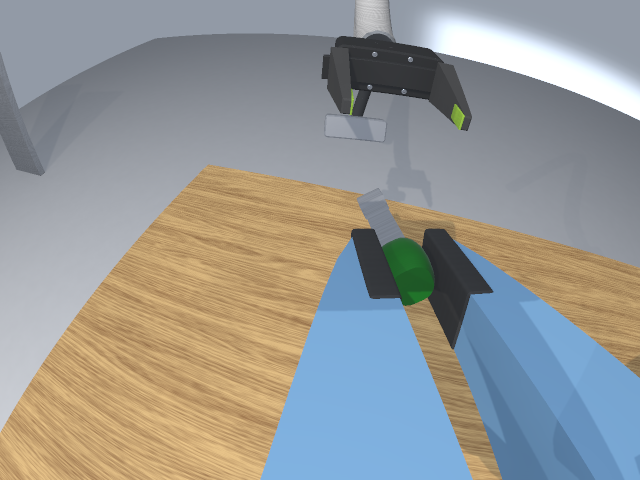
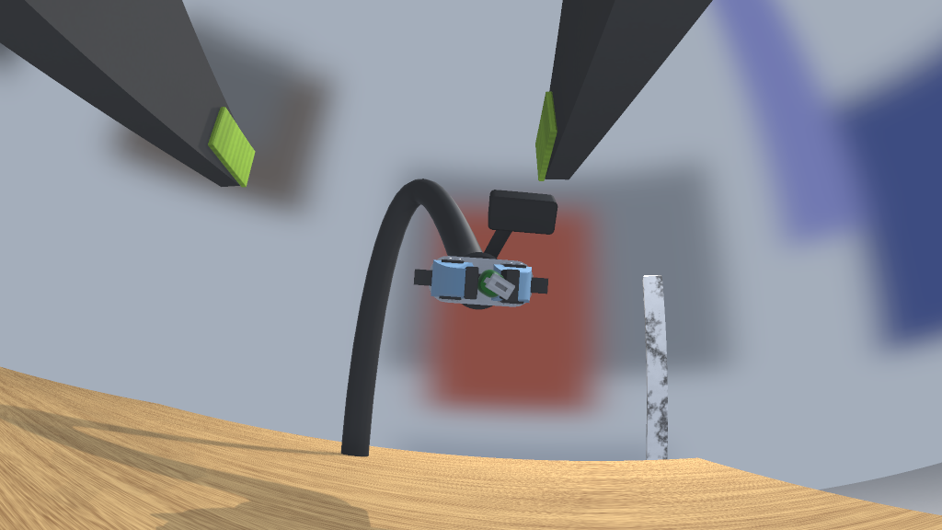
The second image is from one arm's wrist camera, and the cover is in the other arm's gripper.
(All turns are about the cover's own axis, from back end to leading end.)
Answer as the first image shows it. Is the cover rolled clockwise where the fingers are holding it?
No

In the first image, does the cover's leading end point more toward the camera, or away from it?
Away

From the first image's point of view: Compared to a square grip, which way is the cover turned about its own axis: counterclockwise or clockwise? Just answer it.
Counterclockwise
